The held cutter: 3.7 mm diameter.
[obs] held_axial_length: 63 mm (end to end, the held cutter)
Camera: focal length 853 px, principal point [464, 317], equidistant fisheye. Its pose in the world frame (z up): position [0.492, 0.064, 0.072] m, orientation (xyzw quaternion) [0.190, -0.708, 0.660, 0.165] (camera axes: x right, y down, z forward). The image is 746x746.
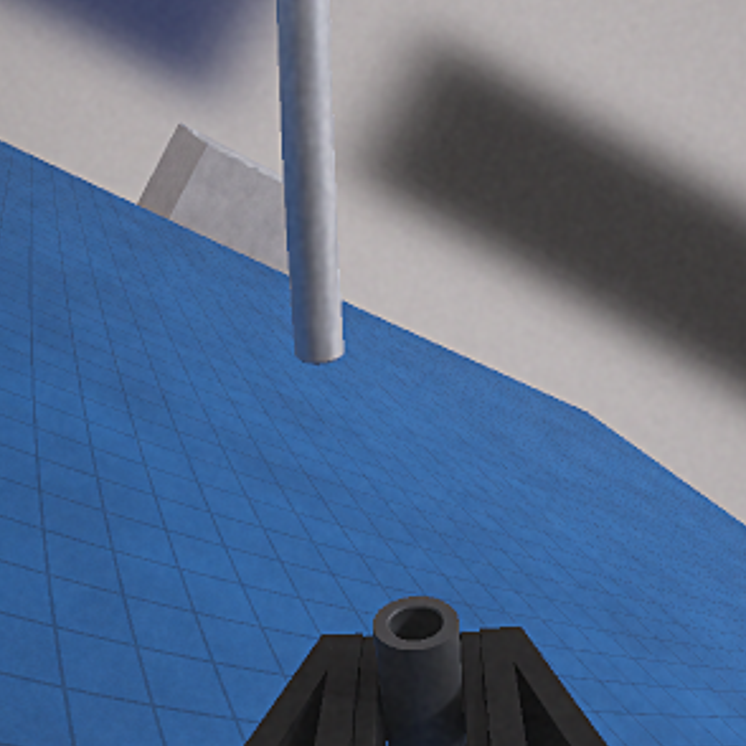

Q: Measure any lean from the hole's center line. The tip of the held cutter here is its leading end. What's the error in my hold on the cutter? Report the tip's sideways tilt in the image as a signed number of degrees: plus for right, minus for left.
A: -2°
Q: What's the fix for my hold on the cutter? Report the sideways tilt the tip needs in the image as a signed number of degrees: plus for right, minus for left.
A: 2°
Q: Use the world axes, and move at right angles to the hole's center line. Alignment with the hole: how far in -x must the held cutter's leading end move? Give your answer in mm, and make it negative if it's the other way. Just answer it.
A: +3
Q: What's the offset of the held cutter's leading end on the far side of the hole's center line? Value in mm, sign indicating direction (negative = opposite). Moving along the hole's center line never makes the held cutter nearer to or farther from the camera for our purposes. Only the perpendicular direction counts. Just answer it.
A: -4
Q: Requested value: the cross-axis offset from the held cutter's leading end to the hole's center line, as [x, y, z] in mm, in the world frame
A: [-3.5, -4.9, 3.7]
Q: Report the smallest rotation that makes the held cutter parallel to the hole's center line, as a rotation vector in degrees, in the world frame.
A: [-1, 2, 0]
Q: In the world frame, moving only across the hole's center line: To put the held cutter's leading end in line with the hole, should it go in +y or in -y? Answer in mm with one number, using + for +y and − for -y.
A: -5
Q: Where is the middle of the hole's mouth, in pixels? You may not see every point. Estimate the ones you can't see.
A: [415, 622]
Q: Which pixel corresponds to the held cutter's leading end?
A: [319, 357]
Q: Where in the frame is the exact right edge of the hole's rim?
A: [442, 619]
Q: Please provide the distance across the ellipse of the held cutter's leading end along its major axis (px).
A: 49
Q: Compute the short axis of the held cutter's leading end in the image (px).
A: 17
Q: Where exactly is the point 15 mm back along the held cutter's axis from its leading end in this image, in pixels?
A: [308, 155]
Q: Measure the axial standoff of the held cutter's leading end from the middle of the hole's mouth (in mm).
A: 29
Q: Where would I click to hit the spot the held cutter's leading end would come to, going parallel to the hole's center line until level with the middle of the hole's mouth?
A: [356, 656]
